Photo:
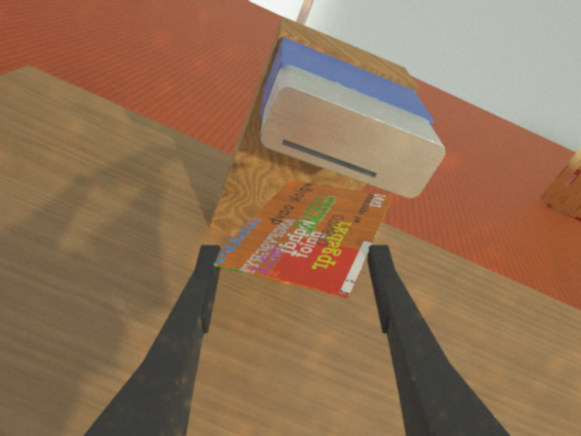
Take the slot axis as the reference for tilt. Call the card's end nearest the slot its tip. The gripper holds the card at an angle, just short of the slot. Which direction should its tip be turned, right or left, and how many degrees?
Left, 19 degrees
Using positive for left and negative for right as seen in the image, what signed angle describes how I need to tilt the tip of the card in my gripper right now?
19°
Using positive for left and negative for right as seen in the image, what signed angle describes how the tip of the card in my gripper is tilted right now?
-19°
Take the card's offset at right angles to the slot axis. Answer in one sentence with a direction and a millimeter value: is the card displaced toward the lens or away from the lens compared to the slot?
It is displaced 5 mm away from the lens.
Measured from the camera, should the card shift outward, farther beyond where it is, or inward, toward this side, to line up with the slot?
Inward
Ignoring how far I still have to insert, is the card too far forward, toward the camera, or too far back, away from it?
It's too far back.
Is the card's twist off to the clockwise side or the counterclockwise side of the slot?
counterclockwise
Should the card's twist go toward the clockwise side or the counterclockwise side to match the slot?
clockwise
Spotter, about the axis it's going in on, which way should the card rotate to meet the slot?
Clockwise
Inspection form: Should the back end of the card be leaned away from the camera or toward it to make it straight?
The back end should be leaned 11° away from the camera.
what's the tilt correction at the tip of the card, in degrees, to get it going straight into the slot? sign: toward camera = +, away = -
+11°
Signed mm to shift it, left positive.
2 mm
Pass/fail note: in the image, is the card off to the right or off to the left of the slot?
Off to the right
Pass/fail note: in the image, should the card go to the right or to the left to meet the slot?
To the left
